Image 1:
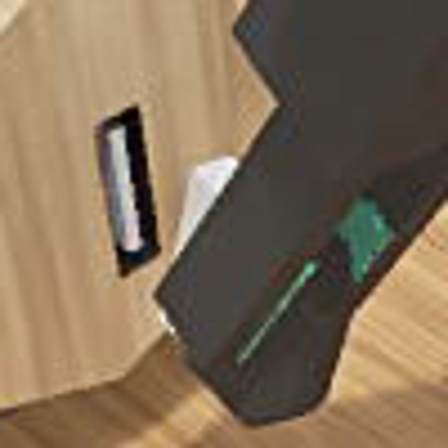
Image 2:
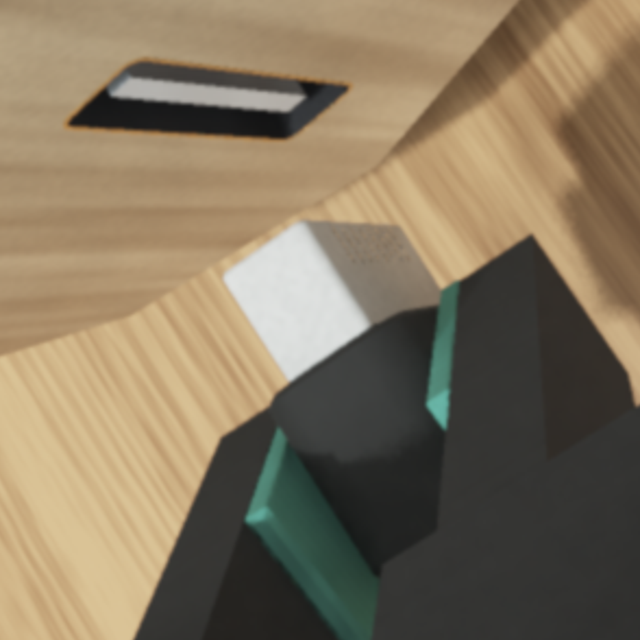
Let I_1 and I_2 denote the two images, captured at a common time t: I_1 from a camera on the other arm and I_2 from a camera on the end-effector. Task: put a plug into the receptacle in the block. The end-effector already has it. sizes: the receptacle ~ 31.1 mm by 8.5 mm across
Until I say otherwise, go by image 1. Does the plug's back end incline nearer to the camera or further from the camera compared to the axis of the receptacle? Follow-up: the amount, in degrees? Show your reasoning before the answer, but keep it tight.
Leading end at (194, 239)
30 mm back along its center line: (320, 361)
If it were straight, that would be at (322, 340)
The difference has a component of 12.3 px further from the camera
At about 3.83 px/mm, that's 12.3 / 3.83 = 3.2 mm
Its back end leans asin(3.2 / 30) = 6° that way, so its leading end points nearer to the camera
Answer: Further, 6 degrees
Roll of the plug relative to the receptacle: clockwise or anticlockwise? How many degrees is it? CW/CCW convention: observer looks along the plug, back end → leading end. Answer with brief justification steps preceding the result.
Across its leading end, its midline runs from (174, 246) to (213, 232)
Matched to the receptacle, that would run from (173, 251) to (214, 227)
So it's rolled about 14° clockwise
Answer: Clockwise, 14 degrees
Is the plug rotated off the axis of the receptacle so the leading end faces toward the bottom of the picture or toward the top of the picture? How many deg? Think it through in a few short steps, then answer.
Leading end at (194, 239)
30 mm back along its center line: (320, 361)
If it were straight, that would be at (322, 340)
The difference has a component of 17.8 px toward the bottom of the picture
At about 6.91 px/mm, that's 17.8 / 6.91 = 2.6 mm
Its back end leans asin(2.6 / 30) = 5° that way, so its leading end points toward the top of the picture
Answer: Up, 5 degrees
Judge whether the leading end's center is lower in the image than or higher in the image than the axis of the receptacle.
Higher
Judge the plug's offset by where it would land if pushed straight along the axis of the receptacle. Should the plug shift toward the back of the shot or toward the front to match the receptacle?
Toward the front
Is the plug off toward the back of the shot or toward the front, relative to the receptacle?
Toward the back
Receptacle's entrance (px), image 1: (128, 193)
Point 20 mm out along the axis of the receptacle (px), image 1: (209, 257)
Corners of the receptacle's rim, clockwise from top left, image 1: (93, 127), (138, 101), (161, 254), (120, 279)
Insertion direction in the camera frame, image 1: [-0.64, -0.56, 0.53]
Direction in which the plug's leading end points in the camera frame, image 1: [-0.63, -0.65, 0.42]
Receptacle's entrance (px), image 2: (220, 104)
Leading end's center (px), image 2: (319, 247)
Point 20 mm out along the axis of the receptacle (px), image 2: (337, 307)
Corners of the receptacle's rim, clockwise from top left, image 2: (60, 126), (133, 58), (354, 85), (289, 140)
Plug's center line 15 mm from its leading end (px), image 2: (419, 402)
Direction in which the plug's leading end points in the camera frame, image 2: [-0.54, -0.84, 0.04]
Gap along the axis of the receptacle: 14.9 mm
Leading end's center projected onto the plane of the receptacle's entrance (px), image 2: (232, 96)
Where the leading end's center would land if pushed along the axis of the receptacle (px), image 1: (134, 192)
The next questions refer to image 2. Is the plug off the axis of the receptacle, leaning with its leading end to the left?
Yes
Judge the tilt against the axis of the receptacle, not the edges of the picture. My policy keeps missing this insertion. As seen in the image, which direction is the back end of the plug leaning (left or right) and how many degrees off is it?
Right, 3 degrees
